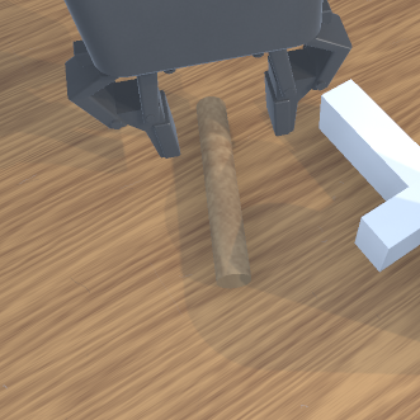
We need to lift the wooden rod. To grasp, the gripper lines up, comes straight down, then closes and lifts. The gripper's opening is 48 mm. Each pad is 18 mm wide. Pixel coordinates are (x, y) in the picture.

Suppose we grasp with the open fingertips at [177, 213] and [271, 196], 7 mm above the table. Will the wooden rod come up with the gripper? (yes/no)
yes
